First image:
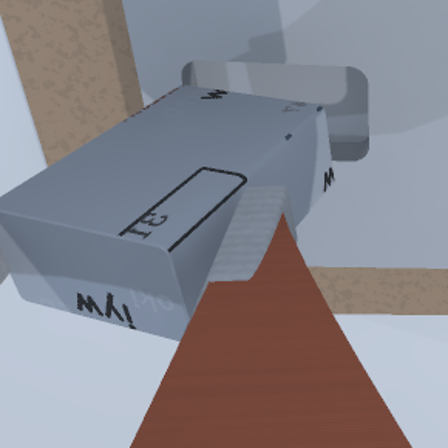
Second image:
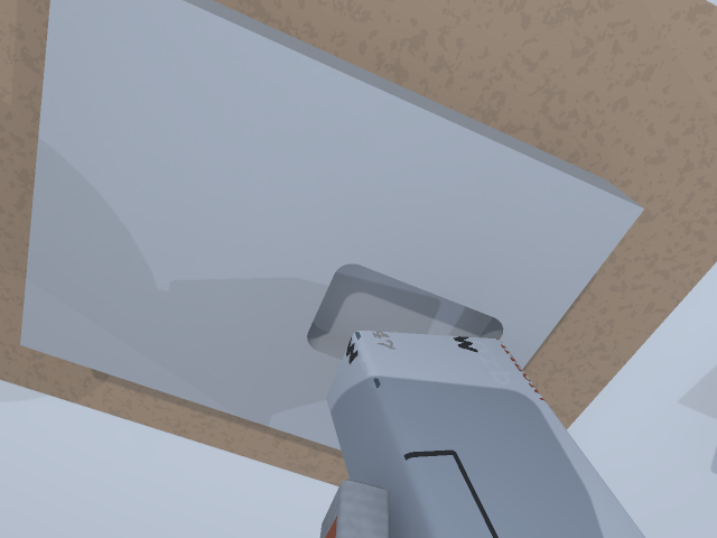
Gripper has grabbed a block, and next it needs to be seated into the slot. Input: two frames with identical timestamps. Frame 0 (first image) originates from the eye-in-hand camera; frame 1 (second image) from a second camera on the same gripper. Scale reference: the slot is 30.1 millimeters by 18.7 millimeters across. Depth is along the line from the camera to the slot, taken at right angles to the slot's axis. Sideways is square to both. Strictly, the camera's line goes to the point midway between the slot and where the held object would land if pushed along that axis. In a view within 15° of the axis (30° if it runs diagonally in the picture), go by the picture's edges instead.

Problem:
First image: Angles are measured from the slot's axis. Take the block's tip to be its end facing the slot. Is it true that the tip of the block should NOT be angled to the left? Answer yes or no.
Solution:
no

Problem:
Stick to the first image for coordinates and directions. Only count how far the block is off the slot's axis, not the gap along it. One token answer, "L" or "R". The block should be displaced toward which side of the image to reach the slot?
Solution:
R

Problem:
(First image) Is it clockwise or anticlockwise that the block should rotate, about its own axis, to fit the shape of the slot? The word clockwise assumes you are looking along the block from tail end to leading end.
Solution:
clockwise

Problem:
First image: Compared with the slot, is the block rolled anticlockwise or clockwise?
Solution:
anticlockwise
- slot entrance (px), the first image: [278, 113]
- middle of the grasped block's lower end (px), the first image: [256, 134]
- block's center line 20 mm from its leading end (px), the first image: [171, 206]
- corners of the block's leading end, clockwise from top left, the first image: [177, 83], [325, 104], [336, 186], [197, 161]
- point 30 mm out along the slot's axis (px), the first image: [231, 227]
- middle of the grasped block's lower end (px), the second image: [415, 369]
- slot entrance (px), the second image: [403, 335]
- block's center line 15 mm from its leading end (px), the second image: [457, 452]
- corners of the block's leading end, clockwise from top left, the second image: [353, 328], [502, 338], [464, 400], [324, 401]
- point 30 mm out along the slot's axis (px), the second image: [413, 491]
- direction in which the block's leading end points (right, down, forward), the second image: [-0.27, -0.57, 0.77]
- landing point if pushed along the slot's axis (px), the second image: [413, 340]
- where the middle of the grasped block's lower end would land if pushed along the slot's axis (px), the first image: [267, 111]

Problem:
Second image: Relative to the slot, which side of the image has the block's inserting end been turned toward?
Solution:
Left

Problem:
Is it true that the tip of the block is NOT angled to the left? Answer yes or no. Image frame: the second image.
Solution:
no
